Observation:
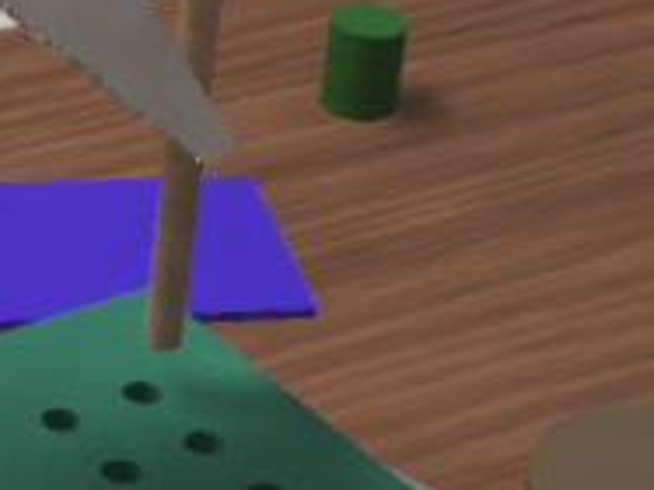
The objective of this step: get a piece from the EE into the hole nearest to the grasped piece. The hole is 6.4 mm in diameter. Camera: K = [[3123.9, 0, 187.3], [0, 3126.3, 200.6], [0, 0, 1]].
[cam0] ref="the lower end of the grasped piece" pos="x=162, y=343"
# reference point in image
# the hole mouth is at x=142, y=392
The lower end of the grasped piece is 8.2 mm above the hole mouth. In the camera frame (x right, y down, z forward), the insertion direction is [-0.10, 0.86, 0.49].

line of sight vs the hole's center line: 57°
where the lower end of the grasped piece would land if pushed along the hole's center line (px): x=156, y=387
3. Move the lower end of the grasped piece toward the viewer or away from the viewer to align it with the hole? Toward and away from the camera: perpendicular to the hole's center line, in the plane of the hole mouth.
toward
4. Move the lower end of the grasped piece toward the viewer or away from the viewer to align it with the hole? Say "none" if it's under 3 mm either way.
none
